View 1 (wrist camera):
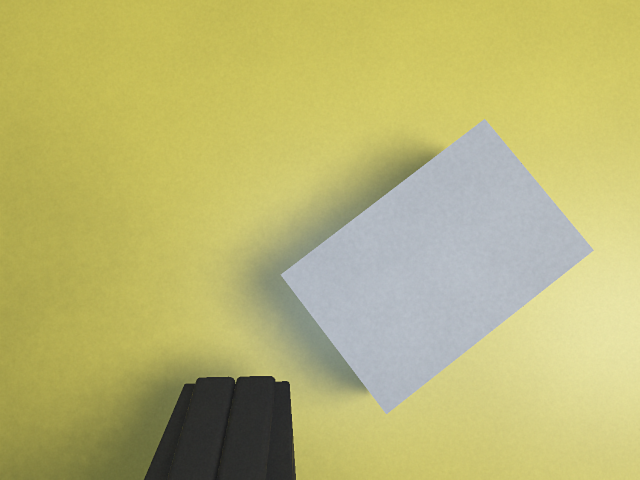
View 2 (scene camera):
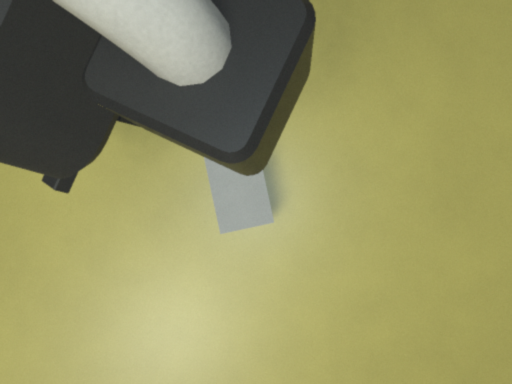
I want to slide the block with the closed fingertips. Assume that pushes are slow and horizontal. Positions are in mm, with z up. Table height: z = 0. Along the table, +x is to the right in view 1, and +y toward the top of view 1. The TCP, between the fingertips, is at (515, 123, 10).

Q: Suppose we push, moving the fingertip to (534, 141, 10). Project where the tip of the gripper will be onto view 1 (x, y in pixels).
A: (356, 333)

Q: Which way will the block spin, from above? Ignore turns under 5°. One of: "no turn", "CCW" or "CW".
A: no turn

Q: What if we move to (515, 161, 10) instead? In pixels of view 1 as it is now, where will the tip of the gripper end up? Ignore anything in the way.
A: (246, 213)

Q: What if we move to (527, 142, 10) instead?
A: (311, 326)

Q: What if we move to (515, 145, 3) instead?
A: (250, 306)

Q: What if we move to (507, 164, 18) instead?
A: (186, 189)
